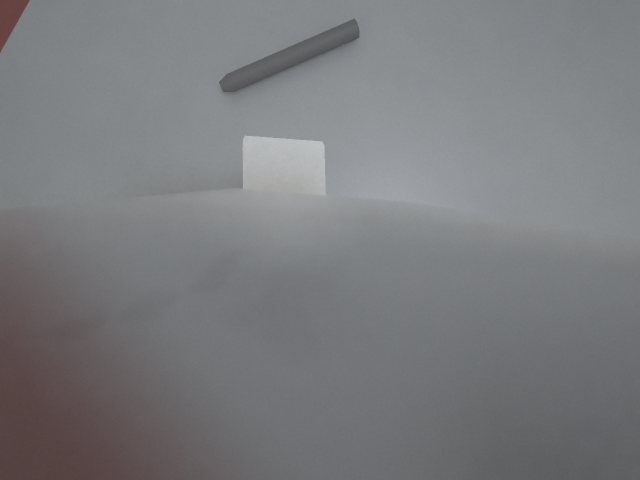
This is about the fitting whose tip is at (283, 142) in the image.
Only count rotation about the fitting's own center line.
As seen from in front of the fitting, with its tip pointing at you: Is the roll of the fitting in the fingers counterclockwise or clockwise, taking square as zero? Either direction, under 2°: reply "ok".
counterclockwise
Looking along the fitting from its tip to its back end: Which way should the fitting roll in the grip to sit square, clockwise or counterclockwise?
clockwise
